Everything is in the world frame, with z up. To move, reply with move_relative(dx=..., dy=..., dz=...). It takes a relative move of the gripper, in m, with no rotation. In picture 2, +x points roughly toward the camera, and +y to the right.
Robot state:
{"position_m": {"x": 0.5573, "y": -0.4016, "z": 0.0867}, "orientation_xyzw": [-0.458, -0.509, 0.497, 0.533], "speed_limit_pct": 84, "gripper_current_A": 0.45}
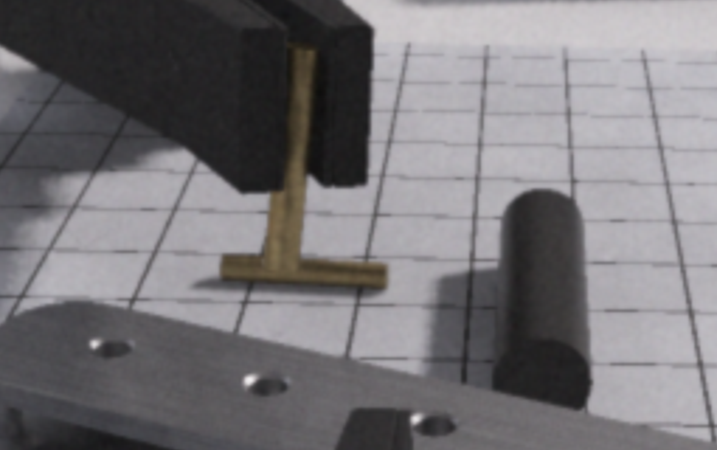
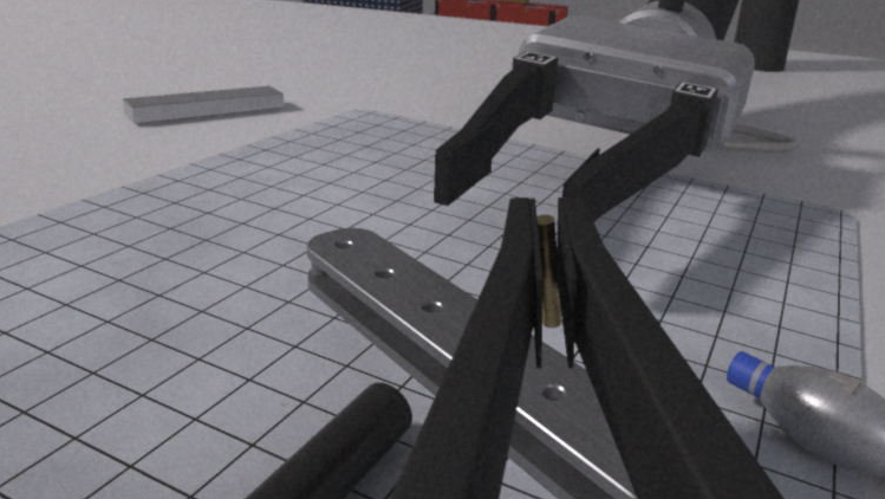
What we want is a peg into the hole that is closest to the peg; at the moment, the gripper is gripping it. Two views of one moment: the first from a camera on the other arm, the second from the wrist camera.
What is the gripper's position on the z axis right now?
0.0867 m
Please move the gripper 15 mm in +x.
move_relative(dx=0.0150, dy=0.0000, dz=0.0000)
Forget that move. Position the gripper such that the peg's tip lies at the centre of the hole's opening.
move_relative(dx=0.0025, dy=0.0020, dz=-0.0181)
